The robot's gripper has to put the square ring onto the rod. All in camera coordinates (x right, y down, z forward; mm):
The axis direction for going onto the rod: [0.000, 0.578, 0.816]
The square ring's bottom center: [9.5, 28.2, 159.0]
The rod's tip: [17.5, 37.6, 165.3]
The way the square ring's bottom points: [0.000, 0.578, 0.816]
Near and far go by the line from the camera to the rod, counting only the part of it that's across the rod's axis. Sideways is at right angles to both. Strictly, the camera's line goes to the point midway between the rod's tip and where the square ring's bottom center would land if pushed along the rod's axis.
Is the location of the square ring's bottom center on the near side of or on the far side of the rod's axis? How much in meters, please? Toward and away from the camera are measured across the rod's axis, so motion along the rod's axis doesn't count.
Far side, 0.0024 m
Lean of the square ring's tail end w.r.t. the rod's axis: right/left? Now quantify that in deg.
0°
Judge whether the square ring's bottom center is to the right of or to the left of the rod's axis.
Left
